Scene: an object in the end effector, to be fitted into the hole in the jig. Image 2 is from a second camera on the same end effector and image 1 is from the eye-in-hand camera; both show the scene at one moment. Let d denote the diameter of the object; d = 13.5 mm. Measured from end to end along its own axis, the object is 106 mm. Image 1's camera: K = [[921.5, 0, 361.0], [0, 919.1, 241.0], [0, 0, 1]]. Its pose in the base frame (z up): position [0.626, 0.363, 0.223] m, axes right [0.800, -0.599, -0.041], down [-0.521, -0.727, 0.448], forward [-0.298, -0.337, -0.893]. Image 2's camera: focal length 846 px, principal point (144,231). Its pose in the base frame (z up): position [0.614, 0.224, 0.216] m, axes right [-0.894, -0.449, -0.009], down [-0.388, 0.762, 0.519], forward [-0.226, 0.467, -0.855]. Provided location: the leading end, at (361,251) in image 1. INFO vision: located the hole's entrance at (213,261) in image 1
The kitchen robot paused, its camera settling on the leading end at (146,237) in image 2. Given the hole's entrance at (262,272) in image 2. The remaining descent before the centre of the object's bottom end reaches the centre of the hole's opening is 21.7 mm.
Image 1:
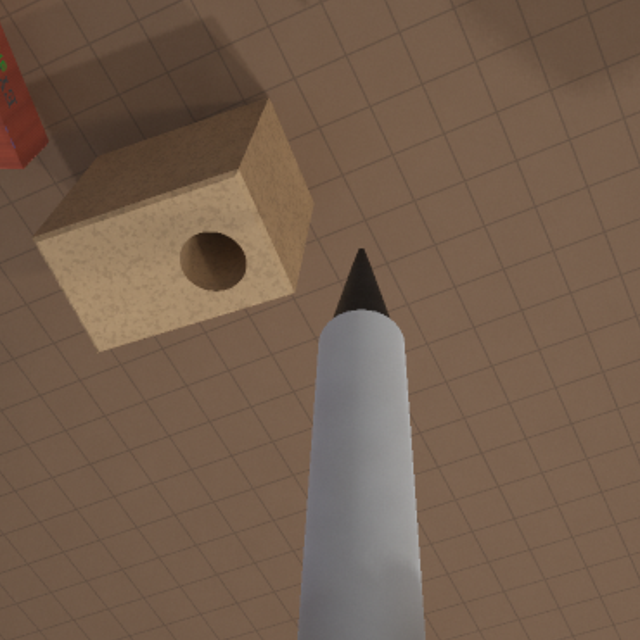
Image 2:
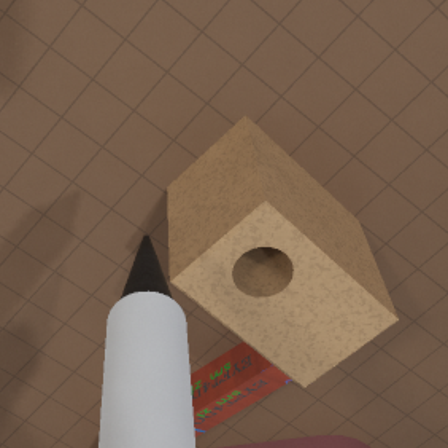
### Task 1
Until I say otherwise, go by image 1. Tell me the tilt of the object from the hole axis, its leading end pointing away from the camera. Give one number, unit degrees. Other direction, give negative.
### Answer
-1

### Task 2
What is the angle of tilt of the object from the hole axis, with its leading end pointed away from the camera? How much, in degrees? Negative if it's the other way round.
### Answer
-1

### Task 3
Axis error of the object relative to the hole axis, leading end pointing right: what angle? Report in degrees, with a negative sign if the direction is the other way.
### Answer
-3

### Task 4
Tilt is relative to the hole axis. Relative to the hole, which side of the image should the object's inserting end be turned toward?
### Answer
Right

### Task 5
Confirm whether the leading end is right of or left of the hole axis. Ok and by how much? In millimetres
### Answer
Right, 28.0 mm

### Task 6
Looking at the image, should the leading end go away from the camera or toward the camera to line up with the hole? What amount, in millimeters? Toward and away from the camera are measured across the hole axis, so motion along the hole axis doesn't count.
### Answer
Away, 22.3 mm

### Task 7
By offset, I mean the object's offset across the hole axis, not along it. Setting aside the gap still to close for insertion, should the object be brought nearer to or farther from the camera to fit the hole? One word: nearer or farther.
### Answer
farther
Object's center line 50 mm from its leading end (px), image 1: (361,426)
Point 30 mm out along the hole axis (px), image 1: (183,337)
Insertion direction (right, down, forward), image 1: [0.04, -0.45, 0.89]
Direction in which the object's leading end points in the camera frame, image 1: [0.00, -0.48, 0.88]
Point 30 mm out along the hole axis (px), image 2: (278,354)
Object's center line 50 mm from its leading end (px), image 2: (146,399)
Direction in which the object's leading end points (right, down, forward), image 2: [0.00, -0.48, 0.88]
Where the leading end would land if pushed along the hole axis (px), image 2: (147,186)
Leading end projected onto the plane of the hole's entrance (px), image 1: (365,203)

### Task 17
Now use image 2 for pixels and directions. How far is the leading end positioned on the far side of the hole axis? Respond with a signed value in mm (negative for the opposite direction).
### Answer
-26.2

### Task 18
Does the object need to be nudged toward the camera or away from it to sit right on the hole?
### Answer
Away from it
